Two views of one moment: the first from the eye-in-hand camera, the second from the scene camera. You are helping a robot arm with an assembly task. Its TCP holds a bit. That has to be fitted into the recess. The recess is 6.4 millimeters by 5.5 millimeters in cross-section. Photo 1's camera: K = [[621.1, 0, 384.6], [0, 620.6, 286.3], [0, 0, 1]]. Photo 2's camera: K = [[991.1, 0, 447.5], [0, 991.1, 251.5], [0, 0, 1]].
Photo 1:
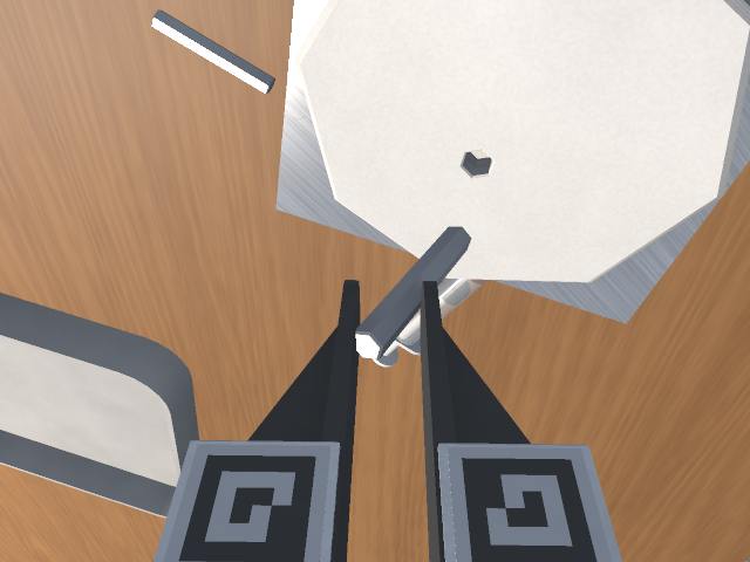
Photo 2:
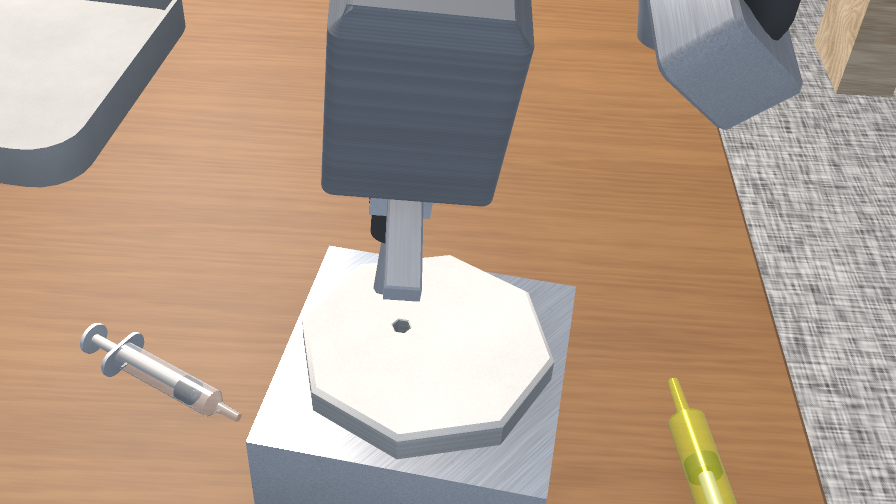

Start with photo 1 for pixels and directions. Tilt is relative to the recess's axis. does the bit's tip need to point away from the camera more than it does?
no
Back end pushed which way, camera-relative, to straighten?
Away from the camera.
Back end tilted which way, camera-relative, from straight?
Toward the camera.
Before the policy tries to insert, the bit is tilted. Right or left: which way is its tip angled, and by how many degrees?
Right, 14.5 degrees
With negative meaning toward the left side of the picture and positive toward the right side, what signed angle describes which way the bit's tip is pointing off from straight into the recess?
+14.5°
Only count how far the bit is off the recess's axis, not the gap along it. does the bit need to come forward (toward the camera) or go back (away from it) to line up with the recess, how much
forward, 6.8 mm
